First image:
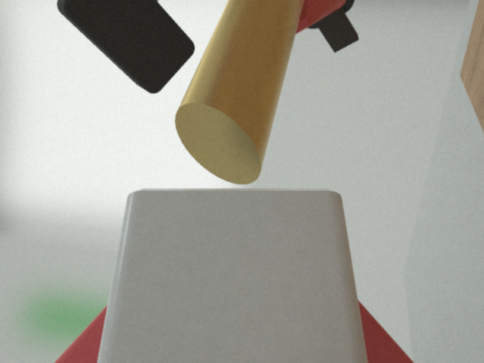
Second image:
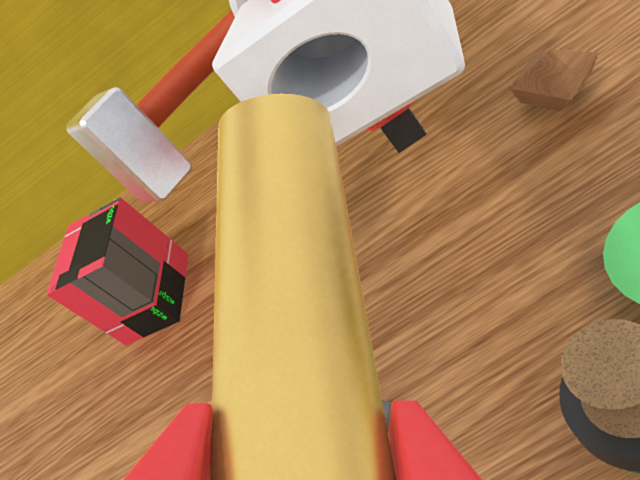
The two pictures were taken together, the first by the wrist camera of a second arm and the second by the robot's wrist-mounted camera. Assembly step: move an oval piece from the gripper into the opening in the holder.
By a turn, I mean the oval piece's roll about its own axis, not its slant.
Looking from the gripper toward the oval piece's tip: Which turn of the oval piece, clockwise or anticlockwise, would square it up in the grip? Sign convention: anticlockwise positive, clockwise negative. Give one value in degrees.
-3
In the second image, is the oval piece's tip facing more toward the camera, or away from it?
away
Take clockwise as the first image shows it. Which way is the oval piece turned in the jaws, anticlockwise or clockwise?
clockwise
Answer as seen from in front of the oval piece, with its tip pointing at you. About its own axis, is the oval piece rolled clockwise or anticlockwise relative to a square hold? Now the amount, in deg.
clockwise, 3 degrees
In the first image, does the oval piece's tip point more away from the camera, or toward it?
toward
